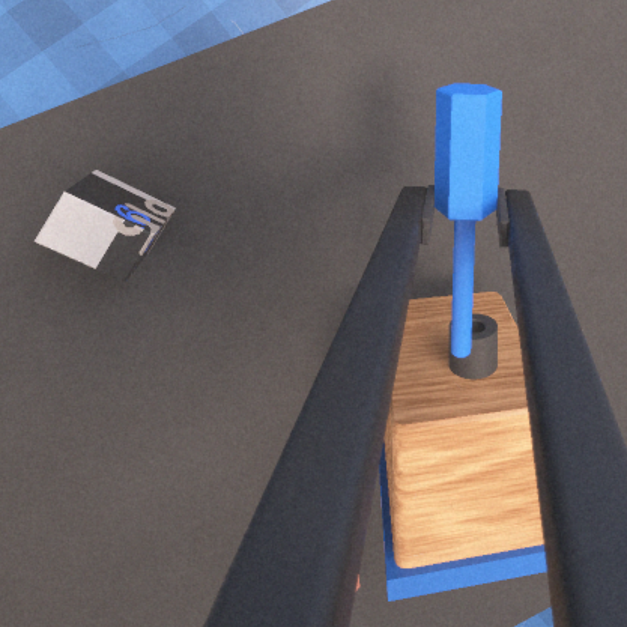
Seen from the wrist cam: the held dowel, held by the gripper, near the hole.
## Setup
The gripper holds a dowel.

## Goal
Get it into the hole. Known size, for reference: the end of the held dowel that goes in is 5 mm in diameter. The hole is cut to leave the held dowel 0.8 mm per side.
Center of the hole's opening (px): (473, 325)
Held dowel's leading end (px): (460, 353)
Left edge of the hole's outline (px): (461, 325)
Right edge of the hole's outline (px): (485, 325)
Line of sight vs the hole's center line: 60.1 degrees
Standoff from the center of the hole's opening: 1.6 mm
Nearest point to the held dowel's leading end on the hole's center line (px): (473, 320)
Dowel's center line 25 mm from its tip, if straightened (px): (460, 257)
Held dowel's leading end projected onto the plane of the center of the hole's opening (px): (460, 359)
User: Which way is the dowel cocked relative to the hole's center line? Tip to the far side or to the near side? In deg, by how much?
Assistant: 3.3 degrees to the far side
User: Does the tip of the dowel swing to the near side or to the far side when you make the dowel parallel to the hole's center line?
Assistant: Near side
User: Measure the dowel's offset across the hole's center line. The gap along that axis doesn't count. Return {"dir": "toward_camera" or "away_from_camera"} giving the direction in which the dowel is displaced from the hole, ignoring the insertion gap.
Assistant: {"dir": "toward_camera"}
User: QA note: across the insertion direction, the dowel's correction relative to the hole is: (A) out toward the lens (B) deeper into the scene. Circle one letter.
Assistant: B
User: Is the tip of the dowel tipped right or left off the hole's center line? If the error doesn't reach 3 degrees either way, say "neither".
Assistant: neither
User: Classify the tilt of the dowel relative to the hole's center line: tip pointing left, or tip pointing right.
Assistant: Left
